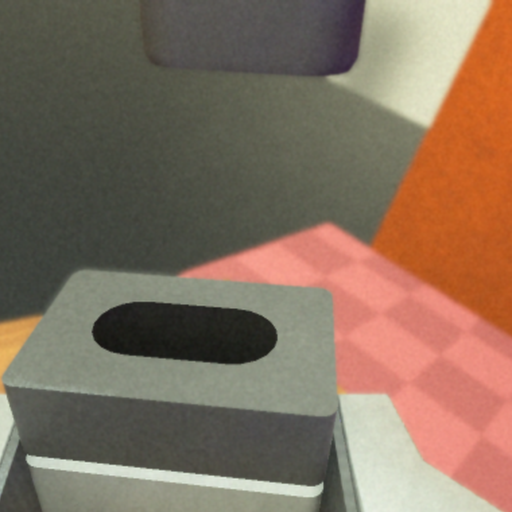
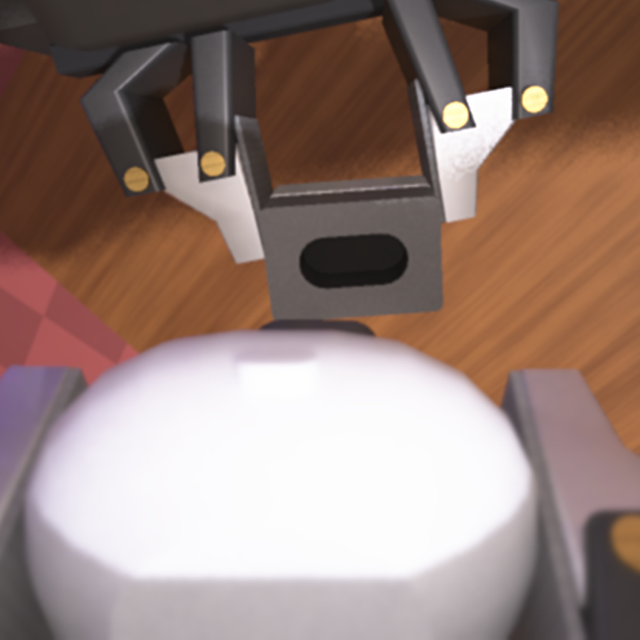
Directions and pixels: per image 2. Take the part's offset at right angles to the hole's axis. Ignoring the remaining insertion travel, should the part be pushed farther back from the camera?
No.

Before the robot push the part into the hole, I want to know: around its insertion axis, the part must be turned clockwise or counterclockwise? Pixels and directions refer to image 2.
Counterclockwise

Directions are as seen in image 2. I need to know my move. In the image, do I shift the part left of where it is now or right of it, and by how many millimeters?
Right of it, 5 mm

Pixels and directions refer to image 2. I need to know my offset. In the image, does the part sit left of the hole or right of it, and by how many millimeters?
Left of it, 5 mm

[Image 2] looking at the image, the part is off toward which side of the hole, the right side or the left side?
the left side
